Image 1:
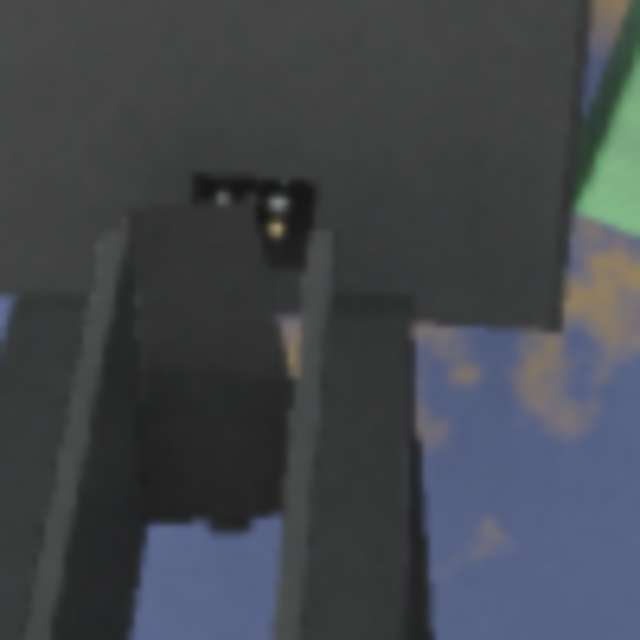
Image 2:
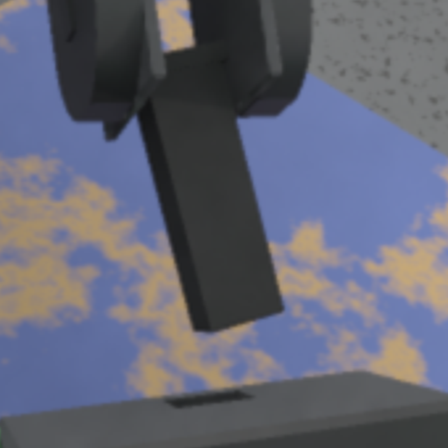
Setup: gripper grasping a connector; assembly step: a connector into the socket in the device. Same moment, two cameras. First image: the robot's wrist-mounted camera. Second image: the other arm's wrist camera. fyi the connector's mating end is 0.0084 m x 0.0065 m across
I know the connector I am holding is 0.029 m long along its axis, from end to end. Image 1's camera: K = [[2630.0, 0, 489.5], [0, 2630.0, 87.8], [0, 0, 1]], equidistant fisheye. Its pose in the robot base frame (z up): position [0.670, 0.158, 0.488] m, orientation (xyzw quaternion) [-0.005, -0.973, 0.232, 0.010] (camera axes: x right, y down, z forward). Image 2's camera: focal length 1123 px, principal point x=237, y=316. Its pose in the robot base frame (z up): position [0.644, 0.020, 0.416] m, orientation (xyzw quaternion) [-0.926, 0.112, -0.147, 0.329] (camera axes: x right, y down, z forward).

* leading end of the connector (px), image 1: x=190, y=245
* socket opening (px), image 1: x=251, y=222
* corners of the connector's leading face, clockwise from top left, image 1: x=125, y=206, x=251, y=197, x=254, y=284, x=130, y=293
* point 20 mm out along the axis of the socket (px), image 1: x=232, y=346
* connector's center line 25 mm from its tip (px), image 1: x=223, y=434
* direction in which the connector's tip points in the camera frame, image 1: [-0.18, -0.39, 0.90]
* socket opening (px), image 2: x=208, y=399
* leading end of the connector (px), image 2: x=238, y=322
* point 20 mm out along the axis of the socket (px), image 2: x=191, y=213
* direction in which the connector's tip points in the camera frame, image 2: [0.25, 0.96, 0.09]
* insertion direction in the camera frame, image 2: [0.09, 0.99, 0.09]
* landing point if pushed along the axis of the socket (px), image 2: x=245, y=396
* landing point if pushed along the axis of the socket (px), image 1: x=199, y=200

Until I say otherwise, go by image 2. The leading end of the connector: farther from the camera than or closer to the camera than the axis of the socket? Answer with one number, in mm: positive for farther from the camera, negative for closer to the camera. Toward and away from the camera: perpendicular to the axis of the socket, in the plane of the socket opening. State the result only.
0

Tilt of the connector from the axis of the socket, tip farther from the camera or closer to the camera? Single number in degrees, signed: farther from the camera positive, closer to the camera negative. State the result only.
0

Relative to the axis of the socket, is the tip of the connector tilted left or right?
right
